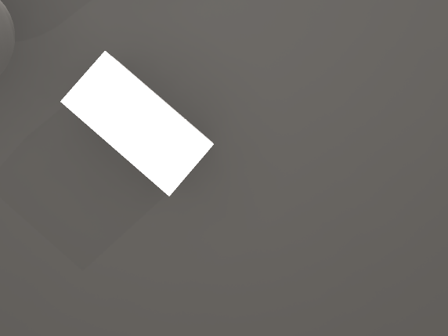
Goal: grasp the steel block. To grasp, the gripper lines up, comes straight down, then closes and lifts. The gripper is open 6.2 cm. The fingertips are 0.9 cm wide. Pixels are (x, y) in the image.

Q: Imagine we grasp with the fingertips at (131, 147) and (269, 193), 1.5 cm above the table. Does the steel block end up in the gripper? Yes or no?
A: No
